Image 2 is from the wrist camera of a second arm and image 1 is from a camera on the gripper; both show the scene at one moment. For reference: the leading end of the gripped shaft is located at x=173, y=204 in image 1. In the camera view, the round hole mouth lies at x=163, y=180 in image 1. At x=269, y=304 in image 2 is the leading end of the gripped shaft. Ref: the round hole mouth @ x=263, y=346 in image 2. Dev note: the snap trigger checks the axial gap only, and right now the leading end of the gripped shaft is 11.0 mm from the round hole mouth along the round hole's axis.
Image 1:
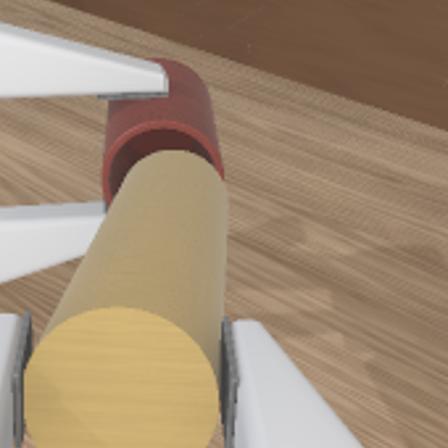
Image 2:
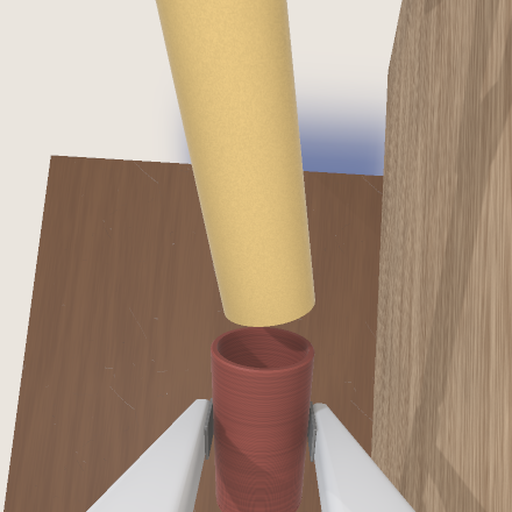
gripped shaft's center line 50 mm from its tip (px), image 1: x=157, y=263
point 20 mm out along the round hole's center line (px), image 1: x=164, y=215
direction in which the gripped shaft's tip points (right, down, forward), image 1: [0.00, -0.32, 0.95]
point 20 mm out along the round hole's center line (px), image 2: x=265, y=272
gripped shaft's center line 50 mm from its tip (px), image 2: x=232, y=69
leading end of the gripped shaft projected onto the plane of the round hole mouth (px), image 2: x=268, y=343
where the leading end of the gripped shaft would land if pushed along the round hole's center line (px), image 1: x=172, y=186
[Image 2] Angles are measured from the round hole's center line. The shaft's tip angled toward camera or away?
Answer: away
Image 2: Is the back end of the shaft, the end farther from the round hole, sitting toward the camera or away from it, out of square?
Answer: Toward the camera
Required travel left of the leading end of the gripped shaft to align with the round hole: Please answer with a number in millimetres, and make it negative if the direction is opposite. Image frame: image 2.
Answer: 1
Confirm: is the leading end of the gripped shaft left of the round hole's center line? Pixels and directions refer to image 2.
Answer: no
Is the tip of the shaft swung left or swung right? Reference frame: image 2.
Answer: It's swung right.
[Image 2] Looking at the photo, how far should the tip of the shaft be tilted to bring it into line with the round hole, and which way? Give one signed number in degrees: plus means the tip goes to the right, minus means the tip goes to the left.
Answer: -10.0°
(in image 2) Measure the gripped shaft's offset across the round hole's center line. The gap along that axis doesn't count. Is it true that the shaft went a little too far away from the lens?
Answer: Yes
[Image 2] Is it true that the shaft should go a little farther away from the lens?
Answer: No
